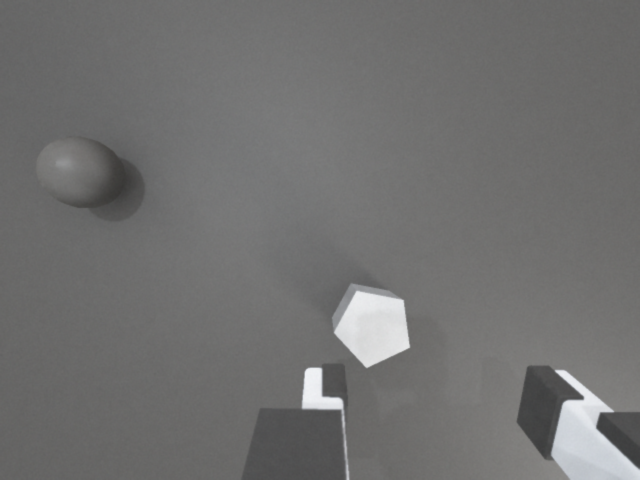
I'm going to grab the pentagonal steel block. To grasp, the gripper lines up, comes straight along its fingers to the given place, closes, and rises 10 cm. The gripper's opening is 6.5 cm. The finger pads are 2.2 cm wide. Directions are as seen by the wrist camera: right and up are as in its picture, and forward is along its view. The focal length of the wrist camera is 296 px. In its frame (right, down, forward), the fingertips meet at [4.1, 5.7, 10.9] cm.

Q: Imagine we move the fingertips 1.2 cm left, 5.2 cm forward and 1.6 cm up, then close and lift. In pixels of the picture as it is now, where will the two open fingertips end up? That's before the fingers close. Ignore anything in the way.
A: [313, 314] and [433, 315]

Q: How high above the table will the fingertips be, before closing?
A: 0.8 cm

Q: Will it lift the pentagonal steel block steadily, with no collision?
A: Yes
